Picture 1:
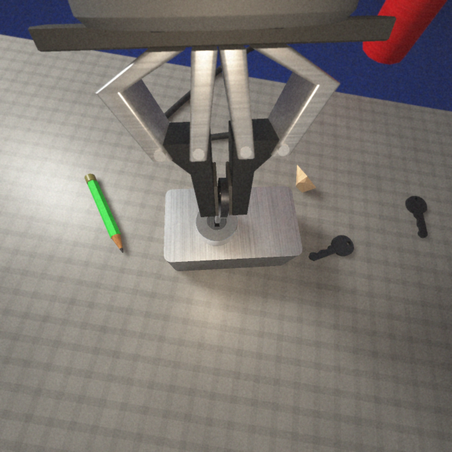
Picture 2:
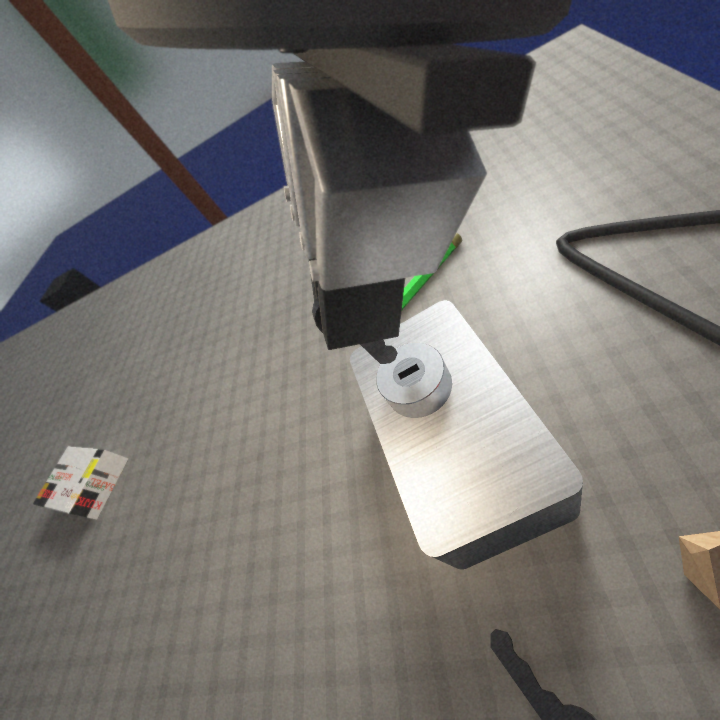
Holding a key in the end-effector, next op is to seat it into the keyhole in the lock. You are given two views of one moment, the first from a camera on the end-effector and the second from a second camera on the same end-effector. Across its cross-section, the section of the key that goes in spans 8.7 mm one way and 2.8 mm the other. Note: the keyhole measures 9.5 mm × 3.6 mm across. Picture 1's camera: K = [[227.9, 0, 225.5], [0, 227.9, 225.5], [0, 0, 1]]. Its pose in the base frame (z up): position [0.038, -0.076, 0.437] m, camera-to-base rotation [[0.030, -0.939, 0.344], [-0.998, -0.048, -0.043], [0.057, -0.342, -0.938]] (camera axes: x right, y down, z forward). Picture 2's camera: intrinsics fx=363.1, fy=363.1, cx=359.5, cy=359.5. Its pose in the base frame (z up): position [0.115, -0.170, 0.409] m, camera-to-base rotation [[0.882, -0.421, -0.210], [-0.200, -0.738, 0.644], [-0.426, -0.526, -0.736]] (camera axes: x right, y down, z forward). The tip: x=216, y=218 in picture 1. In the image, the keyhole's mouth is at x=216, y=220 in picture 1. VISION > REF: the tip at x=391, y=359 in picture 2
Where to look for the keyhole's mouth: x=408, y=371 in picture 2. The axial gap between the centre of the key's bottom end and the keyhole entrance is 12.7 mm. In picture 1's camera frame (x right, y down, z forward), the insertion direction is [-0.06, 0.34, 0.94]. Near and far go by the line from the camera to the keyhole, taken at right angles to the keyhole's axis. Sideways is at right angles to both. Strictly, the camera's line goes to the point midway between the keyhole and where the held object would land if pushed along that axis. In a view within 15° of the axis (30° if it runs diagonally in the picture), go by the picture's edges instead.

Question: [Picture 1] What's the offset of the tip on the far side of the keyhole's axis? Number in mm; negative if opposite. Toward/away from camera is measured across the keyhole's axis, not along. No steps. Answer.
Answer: -3
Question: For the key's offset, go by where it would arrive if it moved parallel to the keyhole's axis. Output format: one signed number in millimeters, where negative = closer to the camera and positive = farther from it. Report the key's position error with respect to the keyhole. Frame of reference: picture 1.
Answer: -3
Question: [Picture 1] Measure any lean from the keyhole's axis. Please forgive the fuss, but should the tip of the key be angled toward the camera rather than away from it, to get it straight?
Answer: Yes
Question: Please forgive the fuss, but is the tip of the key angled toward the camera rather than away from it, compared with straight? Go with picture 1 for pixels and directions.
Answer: No
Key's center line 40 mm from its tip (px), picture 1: x=223, y=195
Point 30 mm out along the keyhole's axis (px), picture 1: x=217, y=202
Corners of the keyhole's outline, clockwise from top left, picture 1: x=214, y=214, x=218, y=214, x=219, y=226, x=214, y=226
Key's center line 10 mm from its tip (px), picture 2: x=380, y=348
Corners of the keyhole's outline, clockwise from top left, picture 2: x=397, y=374, x=416, y=363, x=419, y=369, x=400, y=380
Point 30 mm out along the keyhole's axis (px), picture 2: x=382, y=331
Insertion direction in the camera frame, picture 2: [0.43, 0.53, 0.74]
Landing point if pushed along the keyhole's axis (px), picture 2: x=401, y=374
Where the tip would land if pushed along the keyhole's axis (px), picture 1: x=216, y=224
